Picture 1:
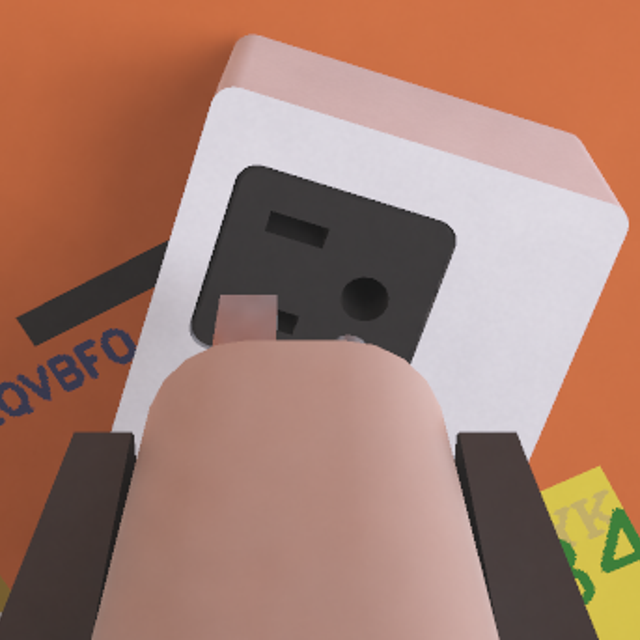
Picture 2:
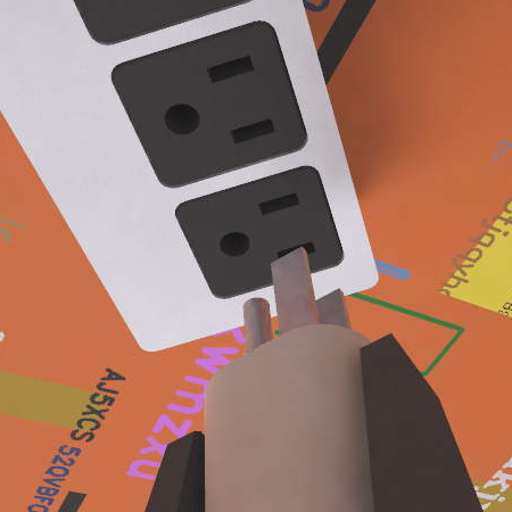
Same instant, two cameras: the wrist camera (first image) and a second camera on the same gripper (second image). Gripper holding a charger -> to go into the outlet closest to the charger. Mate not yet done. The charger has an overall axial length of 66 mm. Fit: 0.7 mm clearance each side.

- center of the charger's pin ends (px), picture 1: (295, 352)
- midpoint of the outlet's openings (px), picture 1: (320, 285)
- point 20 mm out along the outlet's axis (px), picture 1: (316, 365)
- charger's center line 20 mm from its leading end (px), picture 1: (295, 447)
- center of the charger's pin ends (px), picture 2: (283, 289)
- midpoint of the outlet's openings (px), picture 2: (263, 235)
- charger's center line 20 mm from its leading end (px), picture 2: (296, 383)
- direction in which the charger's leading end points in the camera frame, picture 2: [-0.12, -0.59, 0.80]
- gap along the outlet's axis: 17.5 mm
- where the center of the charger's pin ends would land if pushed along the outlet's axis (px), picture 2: (273, 230)
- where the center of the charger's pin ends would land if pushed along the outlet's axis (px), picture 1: (301, 284)

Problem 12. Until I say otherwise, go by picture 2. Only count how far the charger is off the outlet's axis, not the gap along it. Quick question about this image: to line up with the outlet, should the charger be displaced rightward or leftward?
It should be displaced leftward.

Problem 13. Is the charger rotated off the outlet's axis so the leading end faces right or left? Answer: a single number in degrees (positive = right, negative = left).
1

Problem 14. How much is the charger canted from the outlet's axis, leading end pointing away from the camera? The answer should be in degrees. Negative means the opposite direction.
-4

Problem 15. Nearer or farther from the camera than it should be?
nearer

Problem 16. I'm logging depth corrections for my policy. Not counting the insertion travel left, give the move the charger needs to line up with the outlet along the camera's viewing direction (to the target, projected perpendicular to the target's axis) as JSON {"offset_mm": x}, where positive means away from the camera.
{"offset_mm": 1.0}

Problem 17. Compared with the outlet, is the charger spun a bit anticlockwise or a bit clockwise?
anticlockwise

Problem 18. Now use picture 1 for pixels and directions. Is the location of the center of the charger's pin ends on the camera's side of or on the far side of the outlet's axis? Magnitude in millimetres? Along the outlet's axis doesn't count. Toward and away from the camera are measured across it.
0.0 mm
